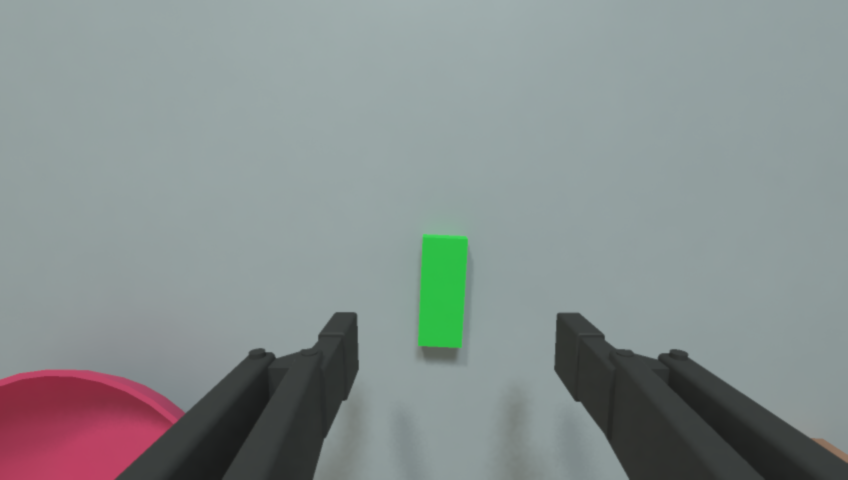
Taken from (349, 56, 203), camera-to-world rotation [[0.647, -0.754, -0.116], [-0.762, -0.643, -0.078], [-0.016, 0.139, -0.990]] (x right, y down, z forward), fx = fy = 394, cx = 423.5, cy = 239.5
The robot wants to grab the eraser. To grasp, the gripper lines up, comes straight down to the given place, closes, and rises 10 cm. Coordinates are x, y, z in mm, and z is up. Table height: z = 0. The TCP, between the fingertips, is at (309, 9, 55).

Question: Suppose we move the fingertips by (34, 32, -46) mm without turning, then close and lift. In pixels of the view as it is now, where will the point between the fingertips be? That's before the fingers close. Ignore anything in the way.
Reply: (446, 213)

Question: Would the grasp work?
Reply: No
